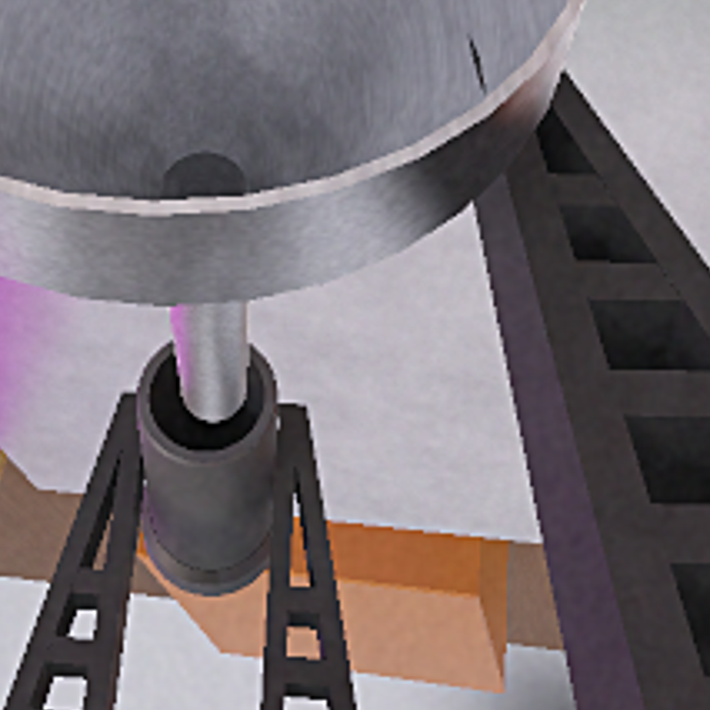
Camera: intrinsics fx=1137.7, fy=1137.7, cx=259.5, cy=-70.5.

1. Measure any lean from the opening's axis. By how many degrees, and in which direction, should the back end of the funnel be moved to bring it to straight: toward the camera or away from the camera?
5°, away from the camera
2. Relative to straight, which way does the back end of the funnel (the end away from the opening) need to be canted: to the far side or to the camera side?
Far side
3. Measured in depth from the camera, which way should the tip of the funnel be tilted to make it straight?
Toward the camera
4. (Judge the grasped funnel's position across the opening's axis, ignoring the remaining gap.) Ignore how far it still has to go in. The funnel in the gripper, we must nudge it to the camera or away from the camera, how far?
Away from the camera, 3.8 mm.
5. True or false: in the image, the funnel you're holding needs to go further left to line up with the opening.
True
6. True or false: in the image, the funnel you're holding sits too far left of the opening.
False
